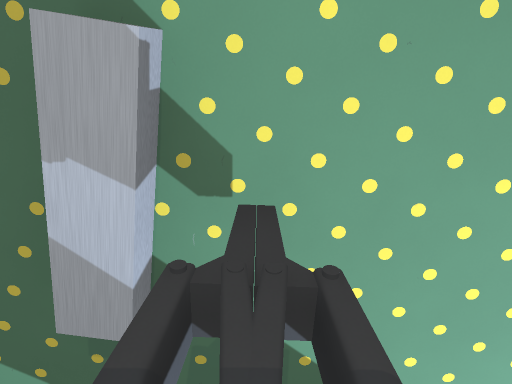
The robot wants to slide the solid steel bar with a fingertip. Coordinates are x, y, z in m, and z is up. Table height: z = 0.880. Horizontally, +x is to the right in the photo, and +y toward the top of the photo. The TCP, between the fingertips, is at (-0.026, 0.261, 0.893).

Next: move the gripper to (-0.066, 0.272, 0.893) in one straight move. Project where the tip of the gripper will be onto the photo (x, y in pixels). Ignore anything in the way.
(152, 200)

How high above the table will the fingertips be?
0.013 m

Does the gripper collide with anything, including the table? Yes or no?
Yes
